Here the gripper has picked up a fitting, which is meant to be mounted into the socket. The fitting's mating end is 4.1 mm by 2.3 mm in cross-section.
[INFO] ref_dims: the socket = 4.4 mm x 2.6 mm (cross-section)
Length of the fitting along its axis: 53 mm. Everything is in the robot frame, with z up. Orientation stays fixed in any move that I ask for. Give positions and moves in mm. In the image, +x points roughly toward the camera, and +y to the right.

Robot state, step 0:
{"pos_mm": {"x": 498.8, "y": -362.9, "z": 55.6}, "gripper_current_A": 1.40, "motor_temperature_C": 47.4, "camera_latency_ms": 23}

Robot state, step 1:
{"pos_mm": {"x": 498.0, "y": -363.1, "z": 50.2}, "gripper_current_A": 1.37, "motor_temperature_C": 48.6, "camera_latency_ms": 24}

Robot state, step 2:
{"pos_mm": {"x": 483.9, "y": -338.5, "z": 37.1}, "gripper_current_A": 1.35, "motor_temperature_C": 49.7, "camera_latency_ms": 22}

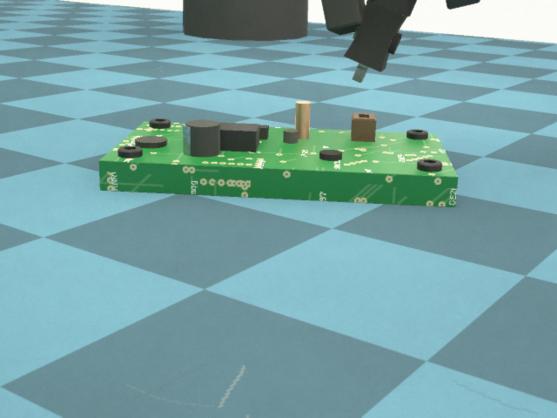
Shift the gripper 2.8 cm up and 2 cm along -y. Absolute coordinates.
{"x": 483.9, "y": -358.5, "z": 65.1}
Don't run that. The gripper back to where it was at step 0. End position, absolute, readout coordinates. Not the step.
{"x": 498.8, "y": -362.9, "z": 55.6}
